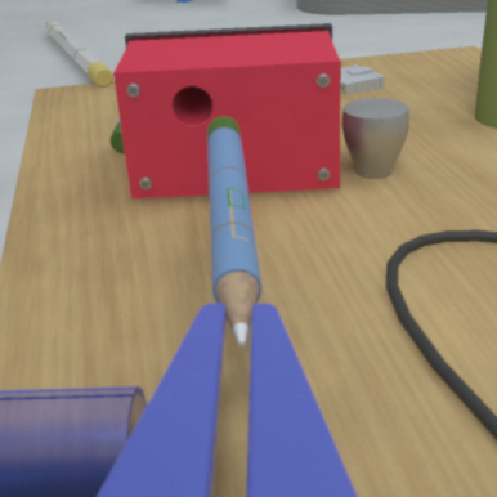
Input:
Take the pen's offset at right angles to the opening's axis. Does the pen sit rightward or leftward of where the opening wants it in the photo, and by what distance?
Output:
Rightward, 10.1 mm

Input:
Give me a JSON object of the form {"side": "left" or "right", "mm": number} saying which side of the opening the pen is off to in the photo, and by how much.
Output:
{"side": "right", "mm": 10.1}

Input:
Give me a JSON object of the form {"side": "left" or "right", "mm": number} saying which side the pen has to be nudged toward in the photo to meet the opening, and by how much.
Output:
{"side": "left", "mm": 10.1}

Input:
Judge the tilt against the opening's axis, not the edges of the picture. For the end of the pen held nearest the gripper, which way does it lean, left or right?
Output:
right

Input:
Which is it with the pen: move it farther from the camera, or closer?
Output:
Move it closer to the camera, 2.9 mm.
